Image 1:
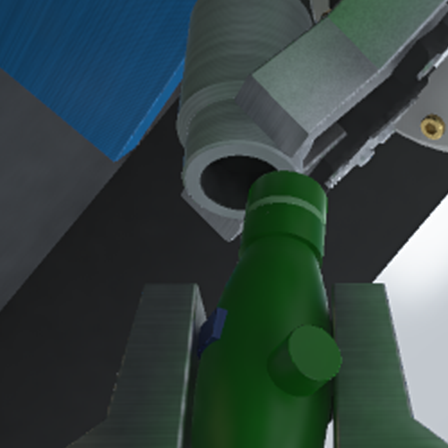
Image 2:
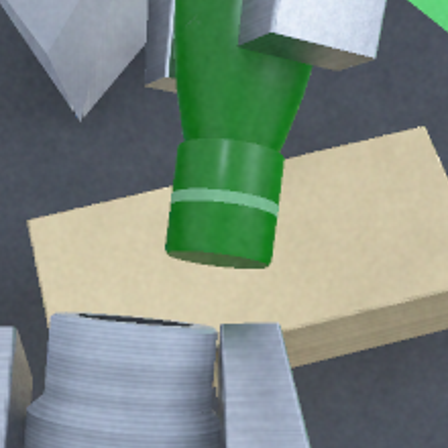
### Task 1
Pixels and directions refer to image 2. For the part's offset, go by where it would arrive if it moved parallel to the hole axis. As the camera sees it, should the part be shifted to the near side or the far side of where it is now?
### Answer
the far side
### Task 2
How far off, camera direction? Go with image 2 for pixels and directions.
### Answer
3.6 mm too close to the camera.
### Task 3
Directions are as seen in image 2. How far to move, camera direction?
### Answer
3.6 mm away from the camera.
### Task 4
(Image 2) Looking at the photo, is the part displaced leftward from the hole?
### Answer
No
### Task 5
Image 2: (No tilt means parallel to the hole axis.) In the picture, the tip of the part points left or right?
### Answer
left
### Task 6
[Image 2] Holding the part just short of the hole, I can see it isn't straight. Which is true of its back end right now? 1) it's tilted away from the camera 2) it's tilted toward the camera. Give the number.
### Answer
1
